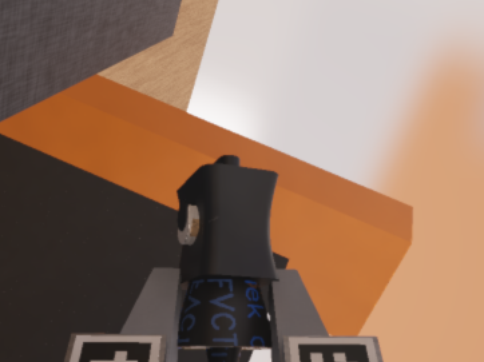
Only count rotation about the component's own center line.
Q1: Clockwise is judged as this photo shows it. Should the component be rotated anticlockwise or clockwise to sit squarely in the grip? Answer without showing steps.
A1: anticlockwise
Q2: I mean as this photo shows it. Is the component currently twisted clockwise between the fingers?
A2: yes
